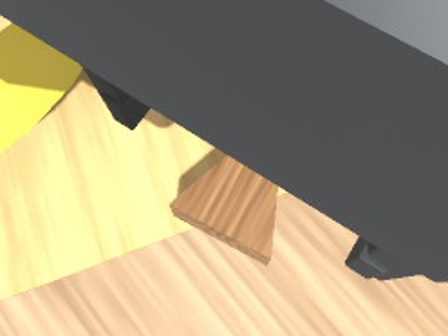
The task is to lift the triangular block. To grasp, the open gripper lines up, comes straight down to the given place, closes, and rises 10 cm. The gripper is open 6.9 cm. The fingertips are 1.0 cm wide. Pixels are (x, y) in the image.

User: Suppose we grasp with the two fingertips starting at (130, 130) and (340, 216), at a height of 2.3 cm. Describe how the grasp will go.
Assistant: A finger catches its edge, and pushes it aside.
